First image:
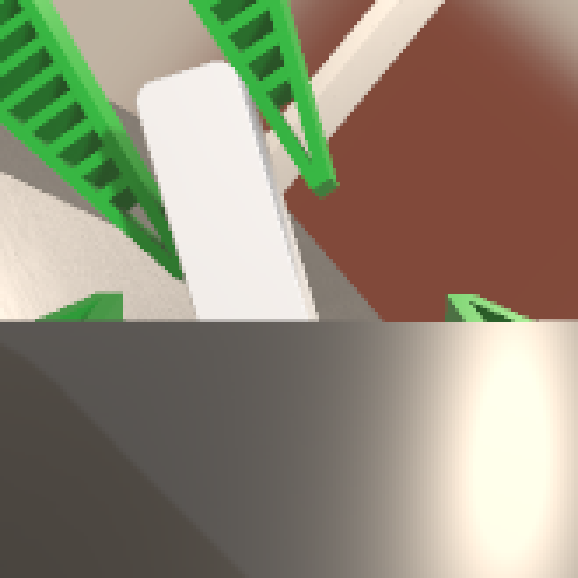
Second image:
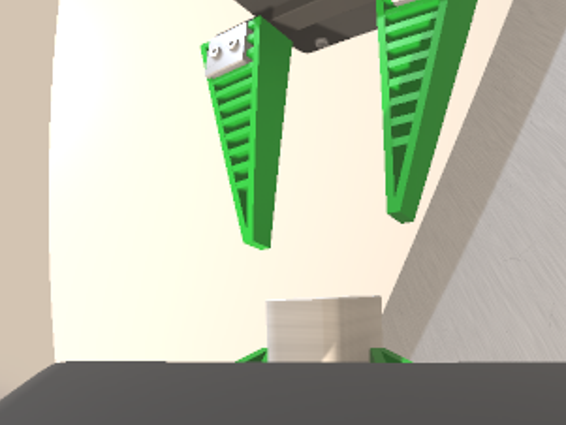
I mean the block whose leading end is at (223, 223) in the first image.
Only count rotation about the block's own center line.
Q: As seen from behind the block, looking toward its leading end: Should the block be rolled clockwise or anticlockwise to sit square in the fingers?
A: clockwise
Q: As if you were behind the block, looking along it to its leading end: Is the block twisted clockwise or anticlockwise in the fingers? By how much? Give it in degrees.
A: anticlockwise, 17 deg
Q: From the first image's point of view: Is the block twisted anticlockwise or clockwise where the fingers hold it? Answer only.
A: clockwise
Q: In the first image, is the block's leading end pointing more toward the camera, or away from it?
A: toward
